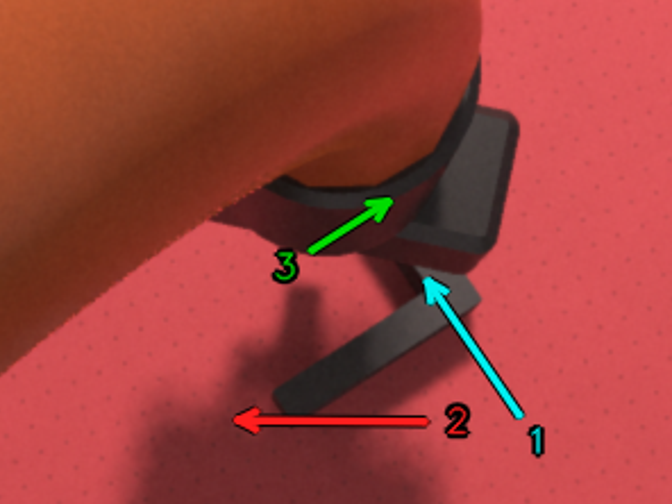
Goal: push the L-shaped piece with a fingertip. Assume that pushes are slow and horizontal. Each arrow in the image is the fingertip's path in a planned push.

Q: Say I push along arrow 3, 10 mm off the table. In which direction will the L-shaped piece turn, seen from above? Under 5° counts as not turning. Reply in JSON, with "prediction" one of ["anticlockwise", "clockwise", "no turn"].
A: {"prediction": "clockwise"}
